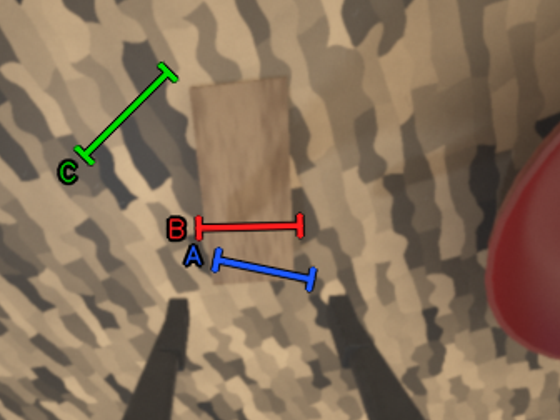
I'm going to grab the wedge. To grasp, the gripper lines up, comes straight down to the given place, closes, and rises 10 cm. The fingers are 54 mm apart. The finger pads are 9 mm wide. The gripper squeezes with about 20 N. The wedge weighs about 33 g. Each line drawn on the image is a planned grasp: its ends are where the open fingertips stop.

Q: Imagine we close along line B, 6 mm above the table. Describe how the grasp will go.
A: It's held firmly, and lifts cleanly.
